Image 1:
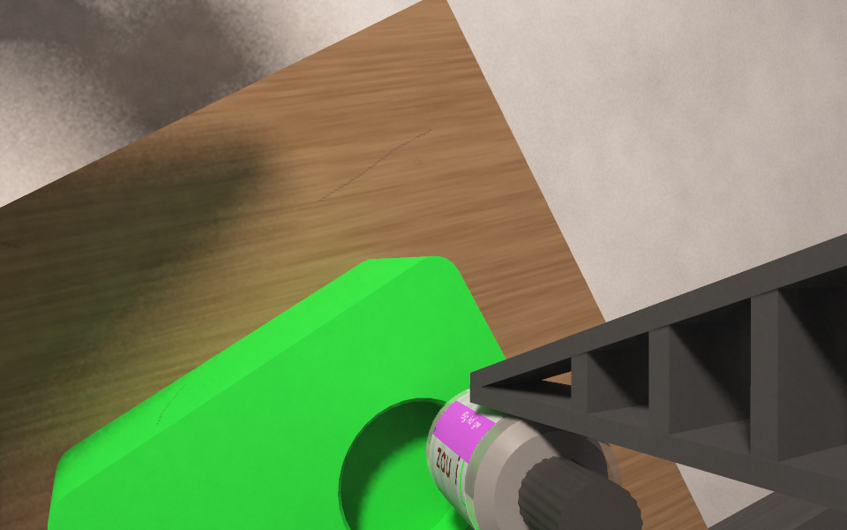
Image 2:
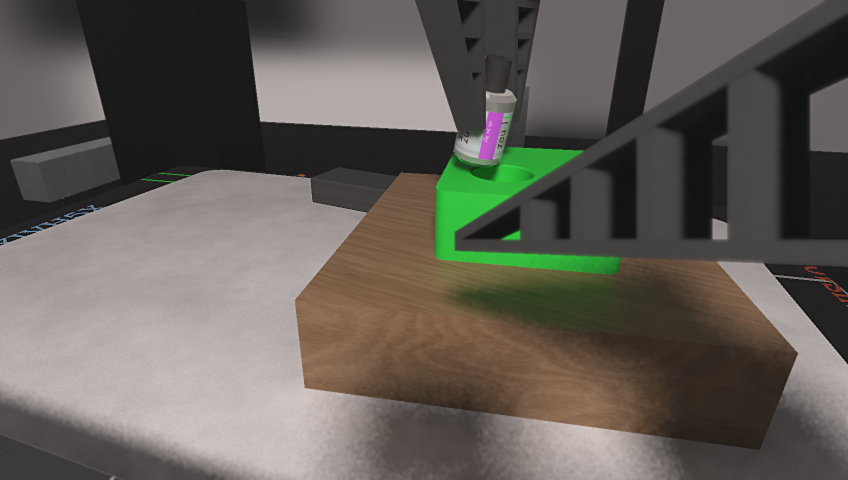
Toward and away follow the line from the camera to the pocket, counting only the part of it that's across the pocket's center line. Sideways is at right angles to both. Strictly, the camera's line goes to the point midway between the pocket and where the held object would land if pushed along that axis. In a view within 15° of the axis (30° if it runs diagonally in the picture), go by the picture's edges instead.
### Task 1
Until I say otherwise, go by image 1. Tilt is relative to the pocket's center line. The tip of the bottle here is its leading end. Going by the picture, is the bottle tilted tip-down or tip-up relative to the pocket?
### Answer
tip-up
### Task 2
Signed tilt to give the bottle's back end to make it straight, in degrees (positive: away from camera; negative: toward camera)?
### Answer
+11°
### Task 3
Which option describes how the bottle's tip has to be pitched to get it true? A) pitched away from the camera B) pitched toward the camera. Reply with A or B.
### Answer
B
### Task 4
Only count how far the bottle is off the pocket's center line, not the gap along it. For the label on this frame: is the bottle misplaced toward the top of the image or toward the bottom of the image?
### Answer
Top
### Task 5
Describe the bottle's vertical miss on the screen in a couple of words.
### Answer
Too far up
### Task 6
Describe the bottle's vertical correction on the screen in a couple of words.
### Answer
Move it down
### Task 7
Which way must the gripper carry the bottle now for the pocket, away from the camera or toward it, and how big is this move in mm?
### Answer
Toward the camera, 5.0 mm.
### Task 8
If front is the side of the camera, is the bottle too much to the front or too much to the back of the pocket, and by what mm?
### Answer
Too much to the back, 5.0 mm.
